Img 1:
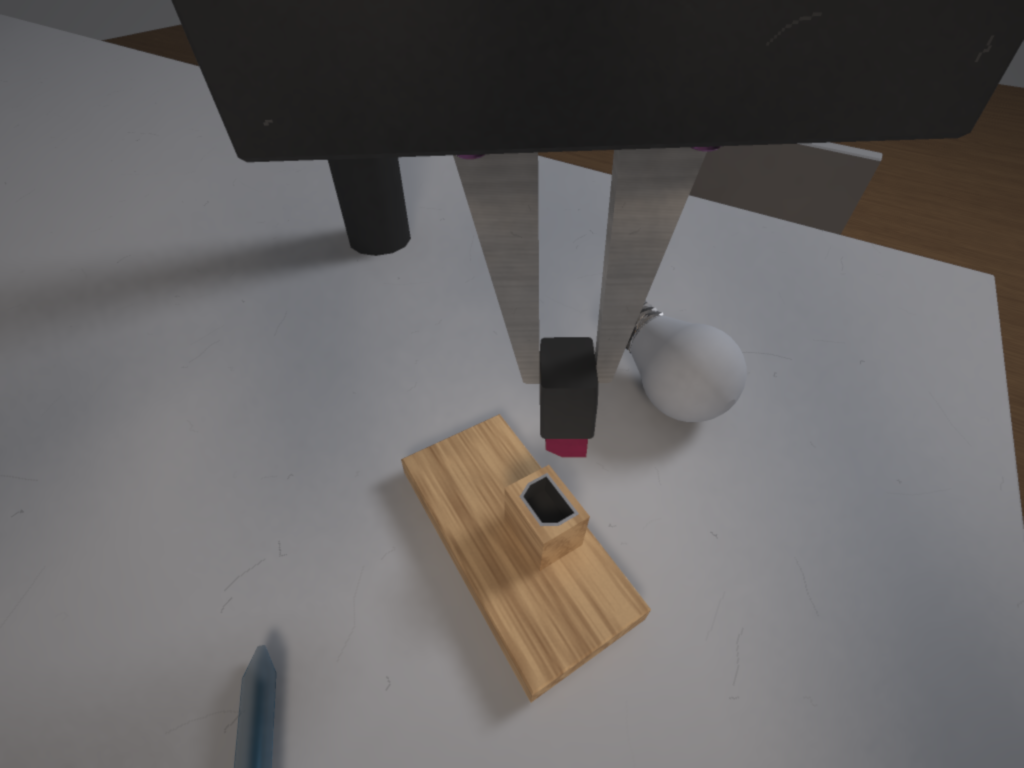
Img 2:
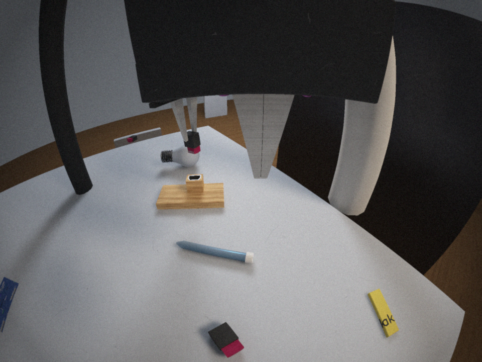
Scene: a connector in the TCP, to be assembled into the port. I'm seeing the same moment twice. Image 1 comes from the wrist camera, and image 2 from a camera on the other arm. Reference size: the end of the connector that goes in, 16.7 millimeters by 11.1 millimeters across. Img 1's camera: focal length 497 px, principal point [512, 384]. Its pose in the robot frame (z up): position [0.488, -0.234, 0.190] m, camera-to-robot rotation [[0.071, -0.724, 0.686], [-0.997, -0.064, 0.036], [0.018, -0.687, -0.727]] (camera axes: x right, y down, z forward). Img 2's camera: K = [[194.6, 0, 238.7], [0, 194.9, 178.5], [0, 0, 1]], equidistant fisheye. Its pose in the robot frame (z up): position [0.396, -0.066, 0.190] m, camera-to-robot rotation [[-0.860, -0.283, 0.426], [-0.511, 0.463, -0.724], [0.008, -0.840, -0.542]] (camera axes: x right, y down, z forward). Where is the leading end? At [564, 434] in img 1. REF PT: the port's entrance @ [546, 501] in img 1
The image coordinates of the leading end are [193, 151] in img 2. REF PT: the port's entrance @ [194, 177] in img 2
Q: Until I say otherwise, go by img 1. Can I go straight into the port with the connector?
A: No. Swing the connector's back end 4 deg right, pivoting on its leading end. Twist it 33 deg counterclockwise, as seen from its back end. Shift the connector 2.6 mm left and 2.6 mm away from the camera. Then push it straight in.
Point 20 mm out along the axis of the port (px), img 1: [550, 470]
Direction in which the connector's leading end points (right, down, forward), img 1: [0.04, 0.71, 0.71]
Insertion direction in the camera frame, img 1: [-0.02, 0.69, 0.73]
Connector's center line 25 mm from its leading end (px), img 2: [191, 135]
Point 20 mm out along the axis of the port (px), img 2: [192, 166]
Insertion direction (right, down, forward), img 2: [-0.01, 0.84, 0.54]
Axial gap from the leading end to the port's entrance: 43.0 mm
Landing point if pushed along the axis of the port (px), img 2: [196, 177]
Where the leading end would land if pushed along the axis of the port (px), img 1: [552, 509]
